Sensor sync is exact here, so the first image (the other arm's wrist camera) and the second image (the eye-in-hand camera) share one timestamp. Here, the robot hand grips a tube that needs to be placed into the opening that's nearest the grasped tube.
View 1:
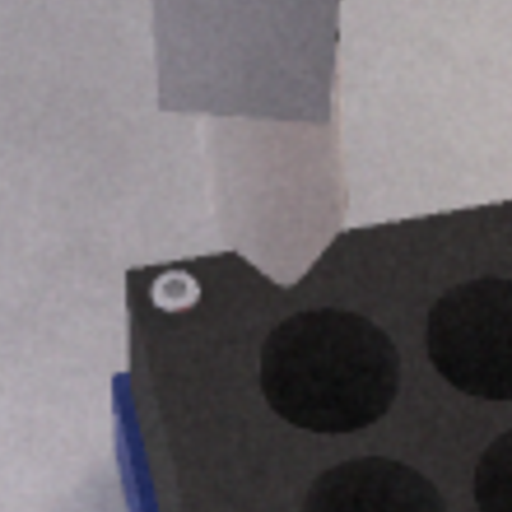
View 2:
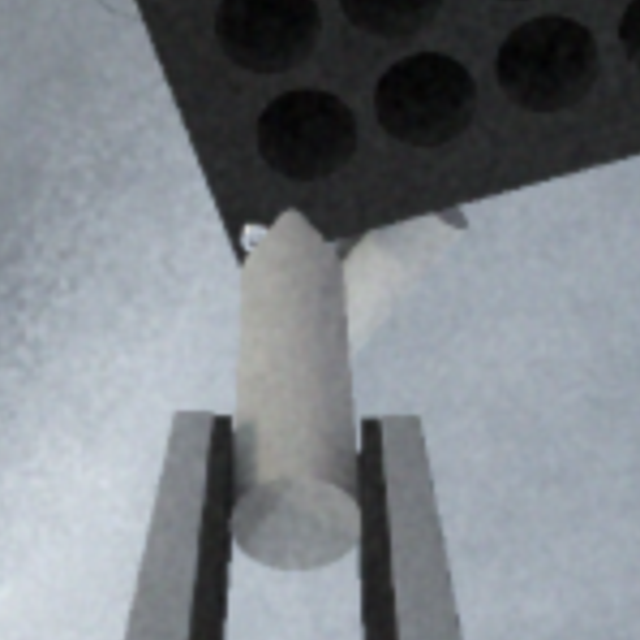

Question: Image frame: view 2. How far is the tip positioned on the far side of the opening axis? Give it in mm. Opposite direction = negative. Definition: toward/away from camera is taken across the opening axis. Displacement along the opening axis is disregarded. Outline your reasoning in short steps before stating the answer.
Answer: View 2: tip at (291, 219), opening at (306, 135)
View 1: tip at (285, 271), opening at (329, 370)
Let g be the gap along the axis, d the offset away from view 2's camera, and s the offset to the right in view 2
s ≈ -3.1 mm
In view 2 it looks 13.8 mm out along the axis: 0.46 g + 0.89 d + 0.01 s = 13.8
In view 1 it looks 11.2 mm out along the axis: 0.5 g - 0.06 d - 0.86 s = 11.2
Solving: g = 17.8 mm, d = 6.3 mm
=> 6.3

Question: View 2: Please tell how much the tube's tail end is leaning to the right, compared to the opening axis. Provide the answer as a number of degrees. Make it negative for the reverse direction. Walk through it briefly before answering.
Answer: Tip at (291, 219)
50 mm back along its center line: (295, 459)
If it were straight, that would be at (294, 430)
The difference has a component of 0.3 px to the left
At about 7.82 px/mm, that's 0.3 / 7.82 = 0.0 mm
Its tail end leans asin(0.0 / 50) = 0° that way
=> 0

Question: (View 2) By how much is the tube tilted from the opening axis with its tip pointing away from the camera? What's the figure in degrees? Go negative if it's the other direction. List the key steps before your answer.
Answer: If it were straight, the tube would be seen about 31° from end-on
It's seen about 37° from end-on
Its tail end leans 37 - 31 = 6° further from the camera, so its tip points nearer to the camera
=> -6

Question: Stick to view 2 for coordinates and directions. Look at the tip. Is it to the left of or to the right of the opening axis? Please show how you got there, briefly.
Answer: Tip at (291, 219), opening at (306, 135)
Gap along the axis ≈ 17.7 mm
Pushed straight in, it lands at (290, 167)
Its miss has a component of 17.0 px to the left
Scale that way ≈ 5.56 px/mm
Offset = 17.0 / 5.56 = 3.1 mm
=> Left
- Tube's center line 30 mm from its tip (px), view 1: (271, 123)
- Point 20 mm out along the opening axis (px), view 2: (309, 192)
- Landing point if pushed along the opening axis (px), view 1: (280, 346)
